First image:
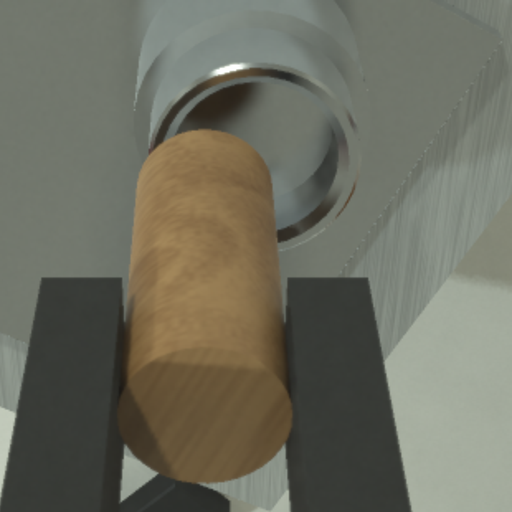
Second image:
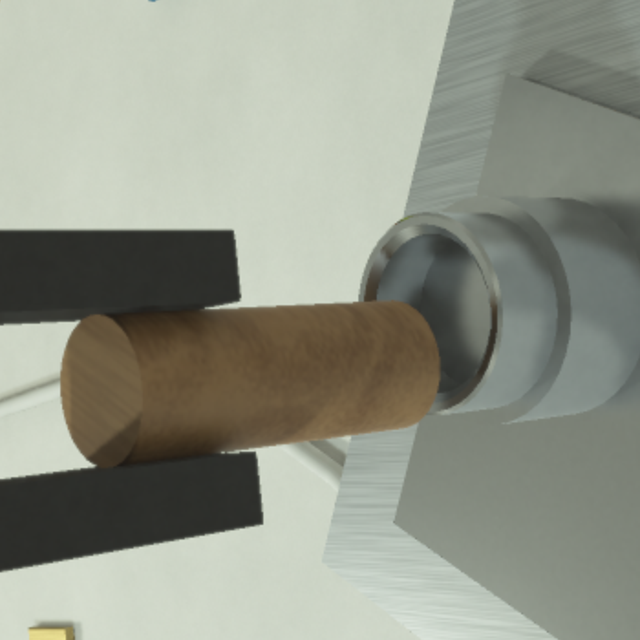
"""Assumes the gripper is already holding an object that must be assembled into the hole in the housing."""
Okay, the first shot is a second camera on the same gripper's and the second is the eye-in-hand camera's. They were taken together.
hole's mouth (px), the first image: (254, 165)
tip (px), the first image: (204, 192)
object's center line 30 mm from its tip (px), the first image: (204, 359)
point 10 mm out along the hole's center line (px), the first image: (257, 211)
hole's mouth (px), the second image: (424, 314)
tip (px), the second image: (394, 364)
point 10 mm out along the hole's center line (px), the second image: (360, 317)
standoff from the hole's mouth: 6 mm
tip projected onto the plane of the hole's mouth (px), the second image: (430, 361)
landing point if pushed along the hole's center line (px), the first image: (204, 166)
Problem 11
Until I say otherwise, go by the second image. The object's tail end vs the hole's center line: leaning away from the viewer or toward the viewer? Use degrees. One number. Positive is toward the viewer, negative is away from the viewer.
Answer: 0
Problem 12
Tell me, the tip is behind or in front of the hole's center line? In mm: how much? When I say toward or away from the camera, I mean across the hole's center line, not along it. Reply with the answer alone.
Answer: 0 mm
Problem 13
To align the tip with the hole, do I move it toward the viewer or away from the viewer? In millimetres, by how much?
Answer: 0 mm
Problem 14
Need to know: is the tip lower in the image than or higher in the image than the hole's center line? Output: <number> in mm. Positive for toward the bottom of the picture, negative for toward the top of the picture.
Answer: 5
